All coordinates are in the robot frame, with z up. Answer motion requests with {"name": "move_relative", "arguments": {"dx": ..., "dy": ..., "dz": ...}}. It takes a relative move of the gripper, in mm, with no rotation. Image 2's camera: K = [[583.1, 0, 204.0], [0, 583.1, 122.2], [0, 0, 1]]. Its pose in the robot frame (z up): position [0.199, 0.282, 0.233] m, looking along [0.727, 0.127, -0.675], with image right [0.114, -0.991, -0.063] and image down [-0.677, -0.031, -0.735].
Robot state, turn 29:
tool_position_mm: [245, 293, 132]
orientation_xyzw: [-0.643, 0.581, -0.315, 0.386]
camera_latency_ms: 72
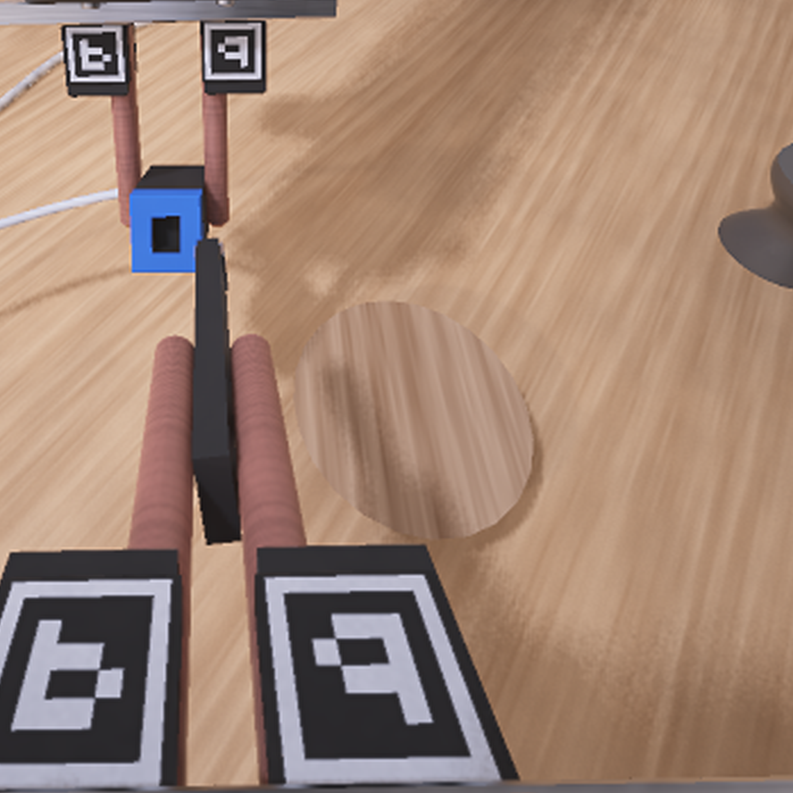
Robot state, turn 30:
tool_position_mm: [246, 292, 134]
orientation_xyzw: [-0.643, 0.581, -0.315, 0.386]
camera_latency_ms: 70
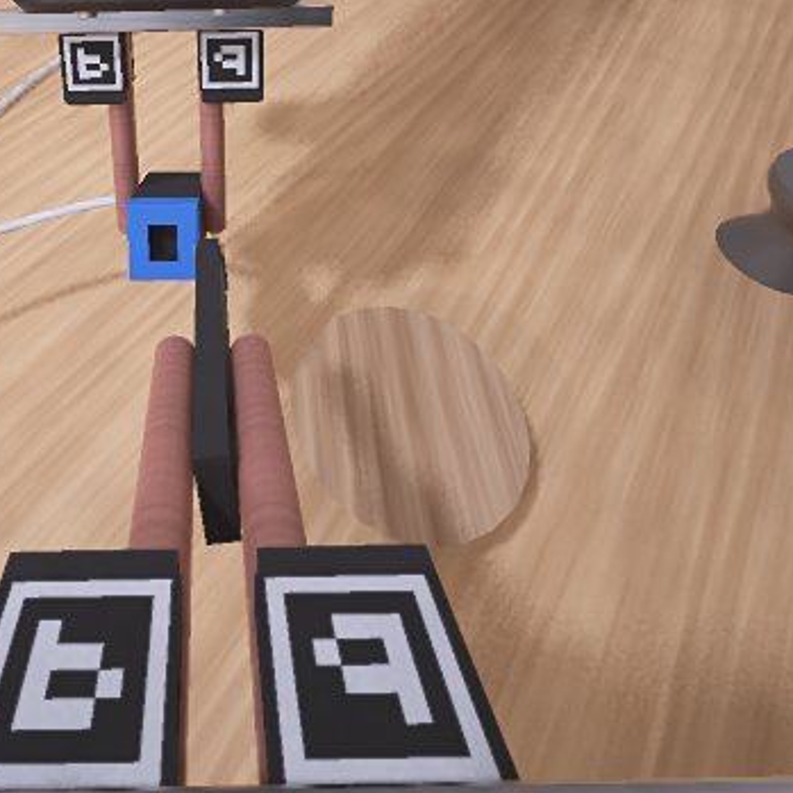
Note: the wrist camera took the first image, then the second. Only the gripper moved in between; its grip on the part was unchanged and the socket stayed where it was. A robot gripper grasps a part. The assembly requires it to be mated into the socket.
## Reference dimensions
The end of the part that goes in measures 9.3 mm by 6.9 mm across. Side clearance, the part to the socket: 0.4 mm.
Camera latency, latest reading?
70 ms
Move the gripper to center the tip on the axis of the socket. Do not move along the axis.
{"name": "move_relative", "arguments": {"dx": -1, "dy": 14, "dz": 0}}
